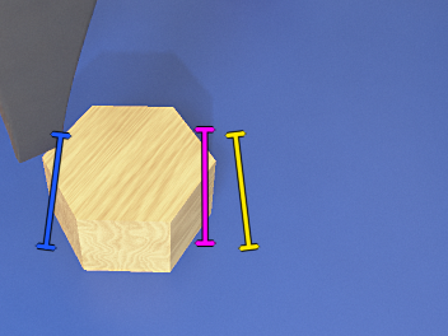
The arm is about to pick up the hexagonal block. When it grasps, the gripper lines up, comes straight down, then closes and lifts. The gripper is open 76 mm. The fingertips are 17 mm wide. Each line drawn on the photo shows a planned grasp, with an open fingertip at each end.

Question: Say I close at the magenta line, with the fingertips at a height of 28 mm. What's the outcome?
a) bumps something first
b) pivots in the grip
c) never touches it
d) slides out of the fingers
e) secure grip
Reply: d
